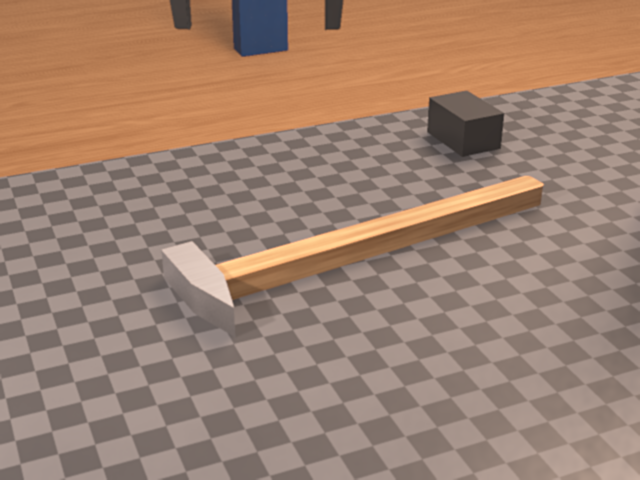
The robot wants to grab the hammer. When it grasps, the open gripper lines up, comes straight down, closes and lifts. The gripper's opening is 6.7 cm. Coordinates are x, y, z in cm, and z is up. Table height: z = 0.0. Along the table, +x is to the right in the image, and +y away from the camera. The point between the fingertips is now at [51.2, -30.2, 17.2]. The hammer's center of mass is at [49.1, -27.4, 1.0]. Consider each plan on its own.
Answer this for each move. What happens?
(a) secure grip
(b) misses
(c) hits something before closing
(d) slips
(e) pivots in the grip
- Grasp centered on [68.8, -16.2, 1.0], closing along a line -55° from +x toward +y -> e
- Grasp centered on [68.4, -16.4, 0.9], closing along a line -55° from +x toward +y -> e
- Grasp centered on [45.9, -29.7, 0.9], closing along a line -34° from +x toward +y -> c
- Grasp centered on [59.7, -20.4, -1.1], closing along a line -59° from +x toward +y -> c
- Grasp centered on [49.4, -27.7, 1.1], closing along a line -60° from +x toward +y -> a
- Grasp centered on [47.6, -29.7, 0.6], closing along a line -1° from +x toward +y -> a
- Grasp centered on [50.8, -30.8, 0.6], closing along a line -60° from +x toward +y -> c
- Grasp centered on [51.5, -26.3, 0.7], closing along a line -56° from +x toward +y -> a
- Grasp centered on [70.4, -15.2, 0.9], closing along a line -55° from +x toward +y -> b
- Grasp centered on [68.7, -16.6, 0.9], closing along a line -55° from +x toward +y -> e
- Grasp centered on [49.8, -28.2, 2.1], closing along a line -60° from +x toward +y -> b
